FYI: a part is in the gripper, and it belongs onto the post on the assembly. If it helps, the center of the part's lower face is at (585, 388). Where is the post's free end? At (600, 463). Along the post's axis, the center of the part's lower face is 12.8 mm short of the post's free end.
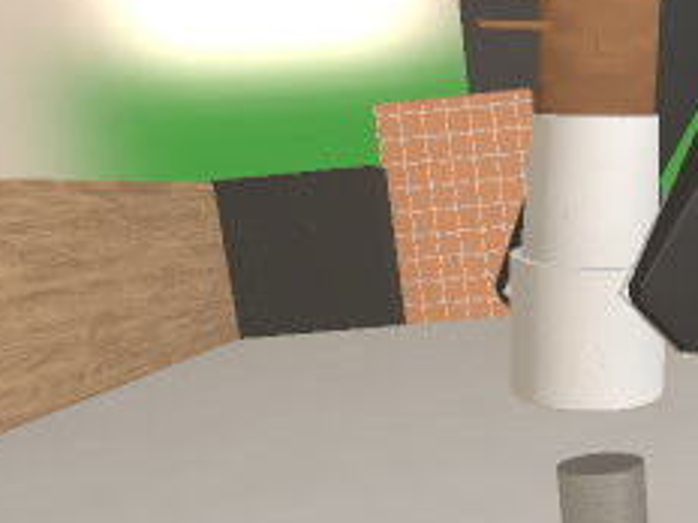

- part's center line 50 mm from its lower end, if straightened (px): (557, 54)
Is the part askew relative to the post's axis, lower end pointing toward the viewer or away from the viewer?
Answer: away
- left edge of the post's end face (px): (556, 467)
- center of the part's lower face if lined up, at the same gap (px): (593, 387)
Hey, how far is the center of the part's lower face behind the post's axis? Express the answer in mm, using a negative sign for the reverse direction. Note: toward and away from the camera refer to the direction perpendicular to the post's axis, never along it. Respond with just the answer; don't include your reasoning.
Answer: -0.9
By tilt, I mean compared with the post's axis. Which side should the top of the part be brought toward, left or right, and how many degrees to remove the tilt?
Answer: Left, 6°
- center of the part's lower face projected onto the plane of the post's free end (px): (592, 465)
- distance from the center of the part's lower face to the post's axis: 1.6 mm
